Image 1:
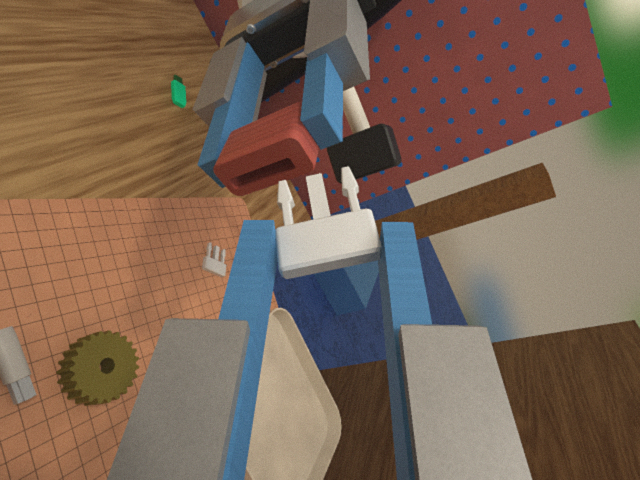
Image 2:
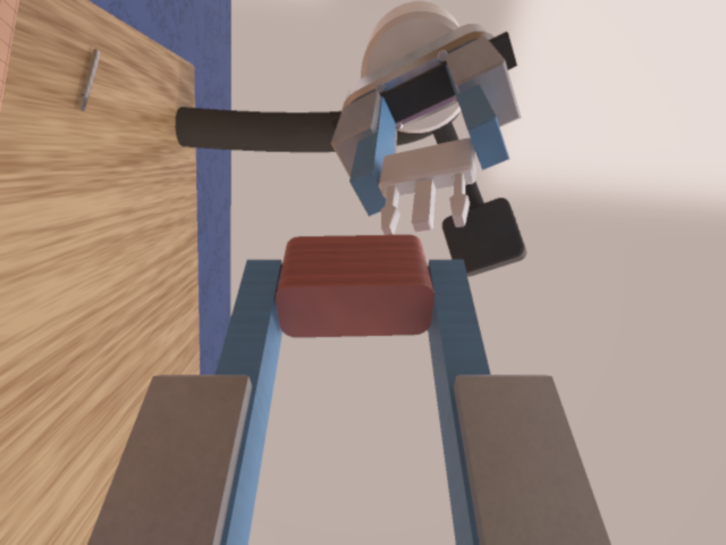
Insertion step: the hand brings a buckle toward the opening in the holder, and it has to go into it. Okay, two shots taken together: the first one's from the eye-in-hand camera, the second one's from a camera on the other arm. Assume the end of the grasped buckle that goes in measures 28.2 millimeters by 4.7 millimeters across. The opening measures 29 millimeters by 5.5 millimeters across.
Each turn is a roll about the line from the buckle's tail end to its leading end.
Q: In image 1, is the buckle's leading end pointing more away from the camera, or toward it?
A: Away
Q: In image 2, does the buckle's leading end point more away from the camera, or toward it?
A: Toward
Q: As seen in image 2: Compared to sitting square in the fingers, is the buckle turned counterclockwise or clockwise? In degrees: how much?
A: Clockwise, 7 degrees
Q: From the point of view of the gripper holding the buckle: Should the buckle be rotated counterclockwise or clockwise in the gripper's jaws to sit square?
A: Clockwise
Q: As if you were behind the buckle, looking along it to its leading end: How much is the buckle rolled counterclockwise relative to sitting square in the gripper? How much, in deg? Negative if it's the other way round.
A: +7
